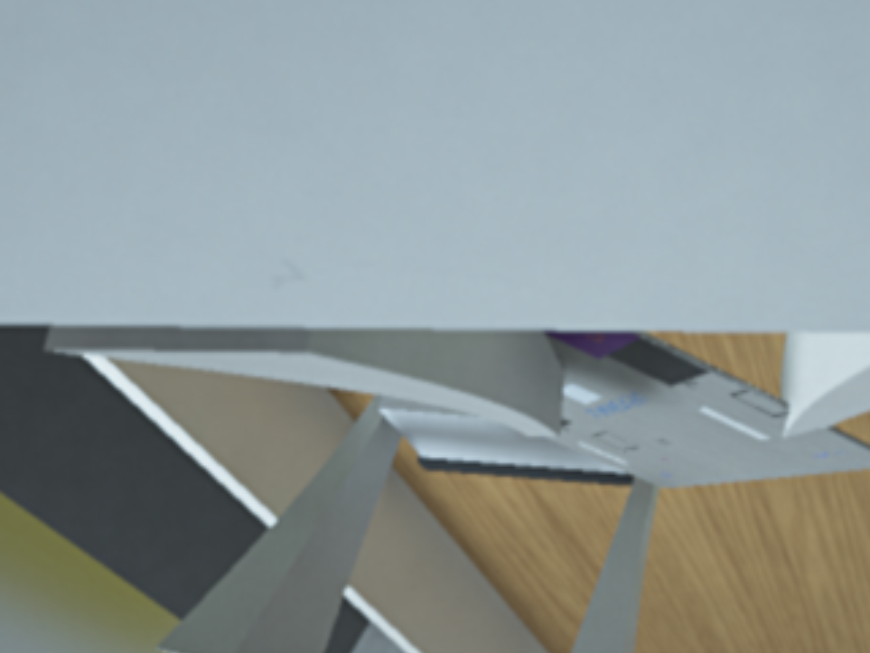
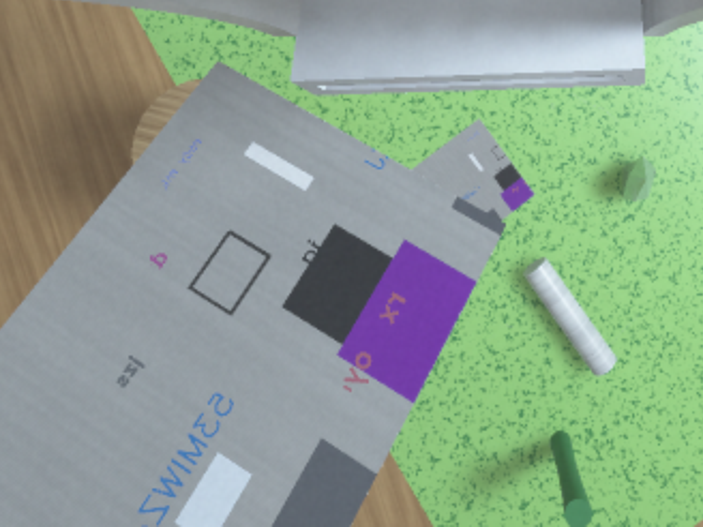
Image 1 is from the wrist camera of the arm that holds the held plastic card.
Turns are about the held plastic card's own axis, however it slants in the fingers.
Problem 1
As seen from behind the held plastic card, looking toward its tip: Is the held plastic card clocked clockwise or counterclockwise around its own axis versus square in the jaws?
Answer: clockwise
